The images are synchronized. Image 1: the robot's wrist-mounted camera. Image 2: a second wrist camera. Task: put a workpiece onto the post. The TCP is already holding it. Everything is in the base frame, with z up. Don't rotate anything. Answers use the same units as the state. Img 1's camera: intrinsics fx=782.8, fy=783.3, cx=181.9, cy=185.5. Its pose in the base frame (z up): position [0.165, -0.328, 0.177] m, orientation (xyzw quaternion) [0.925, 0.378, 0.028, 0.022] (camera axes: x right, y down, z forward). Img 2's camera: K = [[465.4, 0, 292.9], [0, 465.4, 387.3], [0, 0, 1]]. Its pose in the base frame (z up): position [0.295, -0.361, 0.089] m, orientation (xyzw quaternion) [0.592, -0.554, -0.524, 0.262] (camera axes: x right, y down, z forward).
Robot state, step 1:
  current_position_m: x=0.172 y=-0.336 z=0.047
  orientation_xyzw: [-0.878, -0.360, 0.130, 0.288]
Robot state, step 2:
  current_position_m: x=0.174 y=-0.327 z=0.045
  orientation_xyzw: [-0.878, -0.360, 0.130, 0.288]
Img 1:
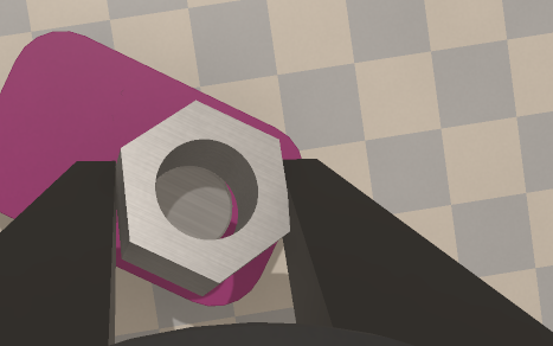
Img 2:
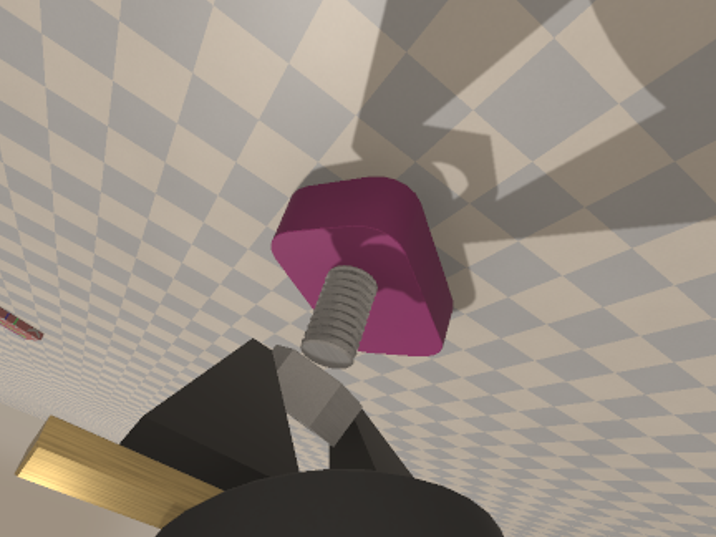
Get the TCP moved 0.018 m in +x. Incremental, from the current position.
x=0.018 y=0.000 z=0.000

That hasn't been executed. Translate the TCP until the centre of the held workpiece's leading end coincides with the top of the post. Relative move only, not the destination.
x=0.000 y=0.000 z=-0.006

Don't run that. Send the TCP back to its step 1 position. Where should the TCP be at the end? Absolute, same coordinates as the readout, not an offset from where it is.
x=0.172 y=-0.336 z=0.047

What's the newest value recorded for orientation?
[-0.878, -0.360, 0.130, 0.288]
